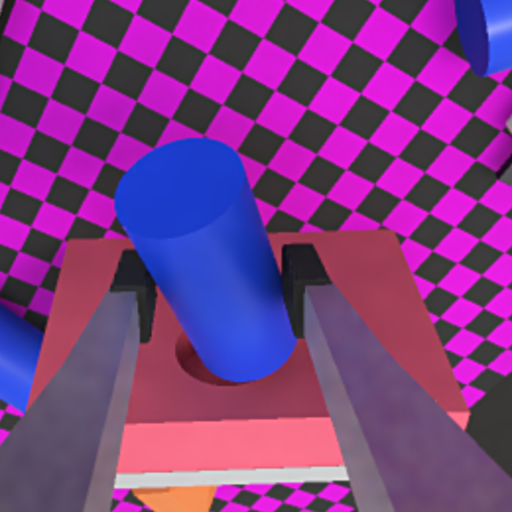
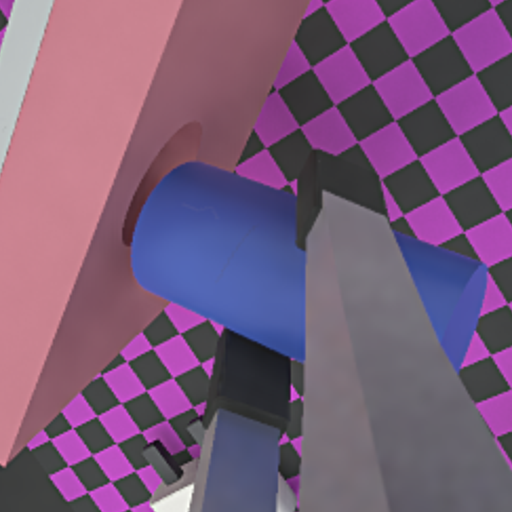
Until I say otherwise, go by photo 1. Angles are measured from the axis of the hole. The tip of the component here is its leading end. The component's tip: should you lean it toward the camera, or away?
toward
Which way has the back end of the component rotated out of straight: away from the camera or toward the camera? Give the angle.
Toward the camera, 15.3°
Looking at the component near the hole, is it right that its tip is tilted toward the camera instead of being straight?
No
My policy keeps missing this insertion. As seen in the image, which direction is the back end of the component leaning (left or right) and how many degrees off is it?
Left, 14.3 degrees
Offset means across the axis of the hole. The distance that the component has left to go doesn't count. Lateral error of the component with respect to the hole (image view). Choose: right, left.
Right
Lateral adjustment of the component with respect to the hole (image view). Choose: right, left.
Left
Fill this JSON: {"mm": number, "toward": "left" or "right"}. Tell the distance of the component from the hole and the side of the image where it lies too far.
{"mm": 5.9, "toward": "right"}
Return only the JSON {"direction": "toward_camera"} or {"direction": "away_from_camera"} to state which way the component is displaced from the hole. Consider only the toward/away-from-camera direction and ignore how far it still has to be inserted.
{"direction": "toward_camera"}
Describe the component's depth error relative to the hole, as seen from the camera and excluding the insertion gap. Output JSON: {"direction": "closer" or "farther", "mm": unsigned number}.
{"direction": "closer", "mm": 3.1}
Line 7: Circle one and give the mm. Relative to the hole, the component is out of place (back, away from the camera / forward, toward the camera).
Forward, toward the camera, 3.1 mm
